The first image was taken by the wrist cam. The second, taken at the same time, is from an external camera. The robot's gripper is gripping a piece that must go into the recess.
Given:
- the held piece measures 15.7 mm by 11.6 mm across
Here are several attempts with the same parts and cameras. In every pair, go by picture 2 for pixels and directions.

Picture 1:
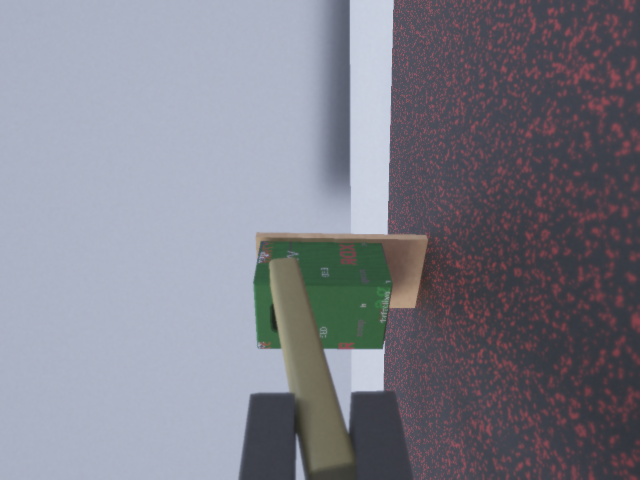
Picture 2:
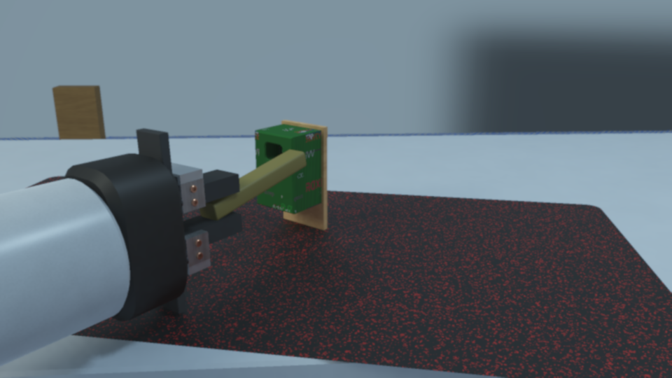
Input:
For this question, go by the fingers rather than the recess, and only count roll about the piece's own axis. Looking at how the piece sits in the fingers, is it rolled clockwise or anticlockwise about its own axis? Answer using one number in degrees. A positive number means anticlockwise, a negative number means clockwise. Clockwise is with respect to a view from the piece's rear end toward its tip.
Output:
-1
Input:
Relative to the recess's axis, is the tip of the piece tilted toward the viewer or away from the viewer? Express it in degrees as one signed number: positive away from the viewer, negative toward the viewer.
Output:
-2
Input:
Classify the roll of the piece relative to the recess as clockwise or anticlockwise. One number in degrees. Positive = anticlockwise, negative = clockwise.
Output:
1
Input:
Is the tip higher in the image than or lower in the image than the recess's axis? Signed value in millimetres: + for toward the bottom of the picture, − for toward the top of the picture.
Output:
8.8

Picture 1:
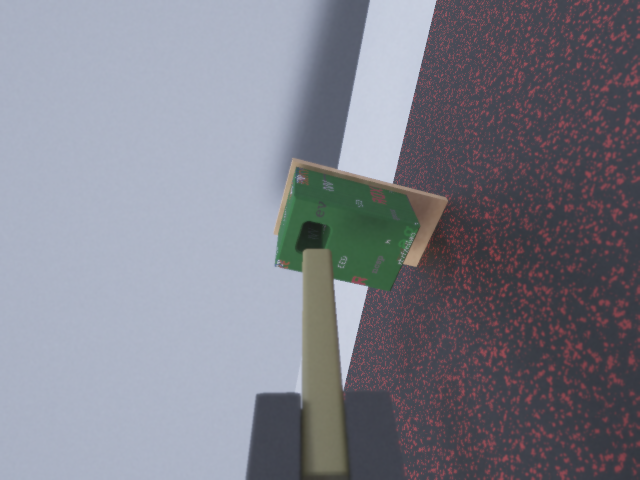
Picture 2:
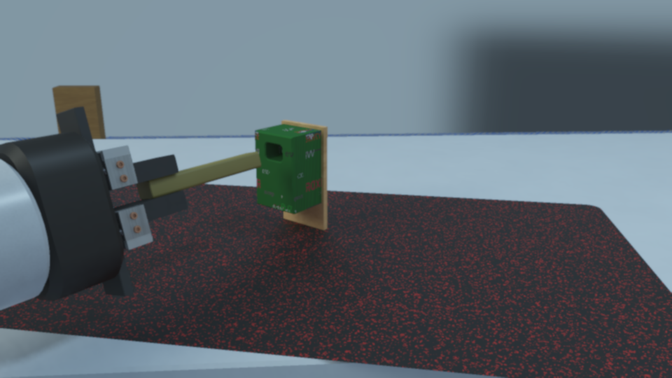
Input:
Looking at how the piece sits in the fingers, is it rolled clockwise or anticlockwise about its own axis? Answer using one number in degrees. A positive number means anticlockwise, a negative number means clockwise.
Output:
-1
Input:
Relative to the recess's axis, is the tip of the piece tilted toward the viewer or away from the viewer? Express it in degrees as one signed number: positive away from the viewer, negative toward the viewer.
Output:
-2
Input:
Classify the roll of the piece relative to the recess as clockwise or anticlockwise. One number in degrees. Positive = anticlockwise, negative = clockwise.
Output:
15
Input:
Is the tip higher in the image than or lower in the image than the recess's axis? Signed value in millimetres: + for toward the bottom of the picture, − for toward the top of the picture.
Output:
1.5

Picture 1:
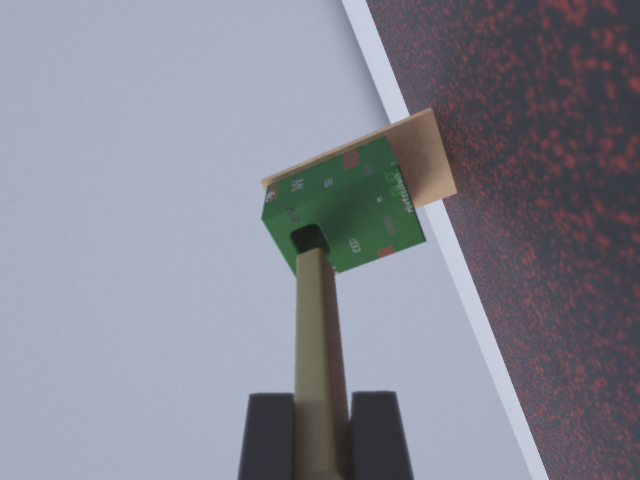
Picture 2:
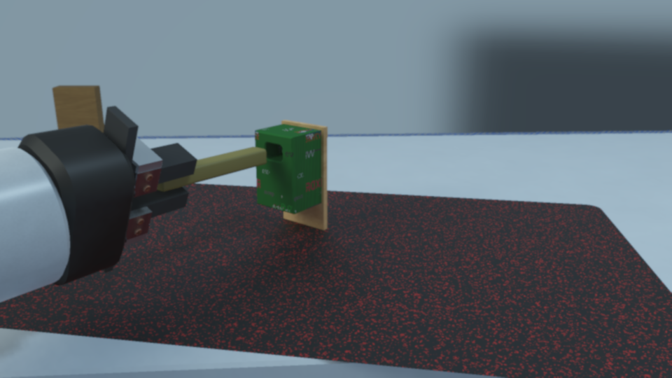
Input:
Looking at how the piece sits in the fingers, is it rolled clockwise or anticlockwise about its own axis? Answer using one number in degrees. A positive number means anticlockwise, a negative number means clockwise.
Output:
24
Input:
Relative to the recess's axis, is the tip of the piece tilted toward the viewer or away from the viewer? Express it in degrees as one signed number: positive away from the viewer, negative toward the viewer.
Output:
-2
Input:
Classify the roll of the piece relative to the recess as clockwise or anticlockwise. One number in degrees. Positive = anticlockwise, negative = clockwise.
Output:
0
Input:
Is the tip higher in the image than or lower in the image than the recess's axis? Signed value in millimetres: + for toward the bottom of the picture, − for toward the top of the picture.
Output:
-0.7

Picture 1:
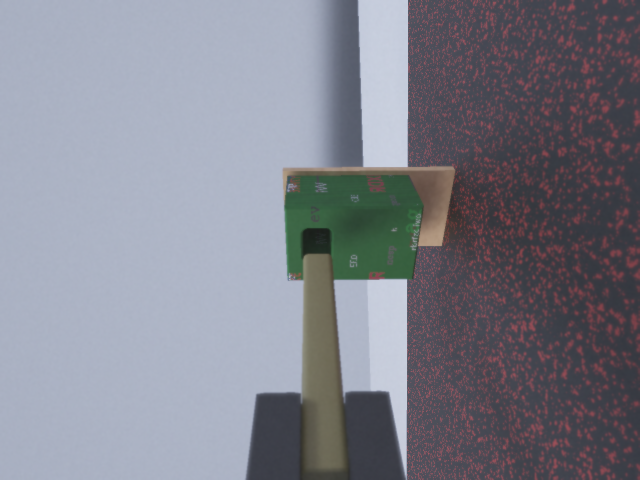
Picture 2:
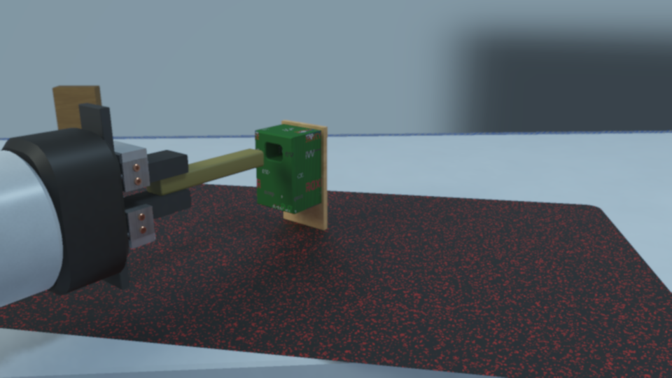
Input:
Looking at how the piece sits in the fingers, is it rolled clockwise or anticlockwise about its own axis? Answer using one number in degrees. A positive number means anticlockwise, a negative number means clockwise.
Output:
0
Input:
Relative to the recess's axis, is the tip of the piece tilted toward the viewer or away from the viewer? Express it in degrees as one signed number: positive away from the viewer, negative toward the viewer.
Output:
0
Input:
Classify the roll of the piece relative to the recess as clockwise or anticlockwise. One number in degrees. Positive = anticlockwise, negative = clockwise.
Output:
0
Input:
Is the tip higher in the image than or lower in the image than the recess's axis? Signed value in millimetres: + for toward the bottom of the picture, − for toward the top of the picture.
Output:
0.0

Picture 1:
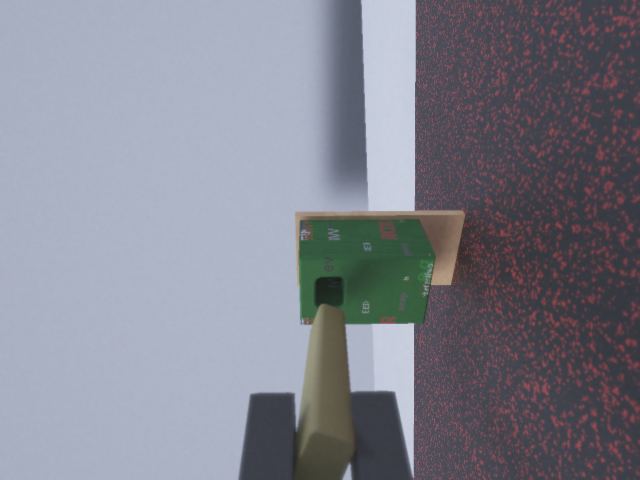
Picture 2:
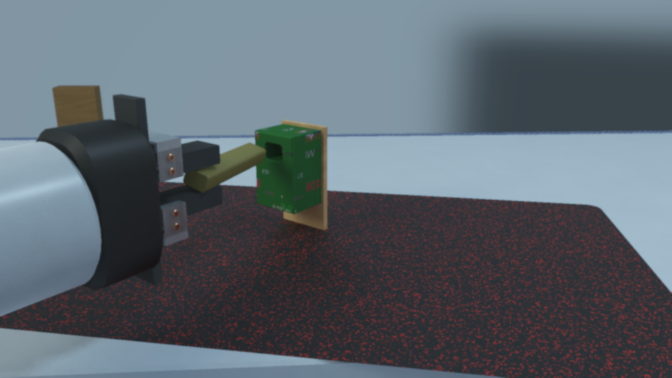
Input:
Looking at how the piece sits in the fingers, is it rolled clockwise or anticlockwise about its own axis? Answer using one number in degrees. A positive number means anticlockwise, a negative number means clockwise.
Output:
-20
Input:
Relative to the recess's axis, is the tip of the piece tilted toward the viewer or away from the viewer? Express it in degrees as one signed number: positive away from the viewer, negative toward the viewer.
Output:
21
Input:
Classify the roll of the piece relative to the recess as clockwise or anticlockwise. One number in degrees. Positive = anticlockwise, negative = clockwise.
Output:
-20
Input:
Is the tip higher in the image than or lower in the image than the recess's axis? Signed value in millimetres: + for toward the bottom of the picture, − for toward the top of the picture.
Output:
-3.4
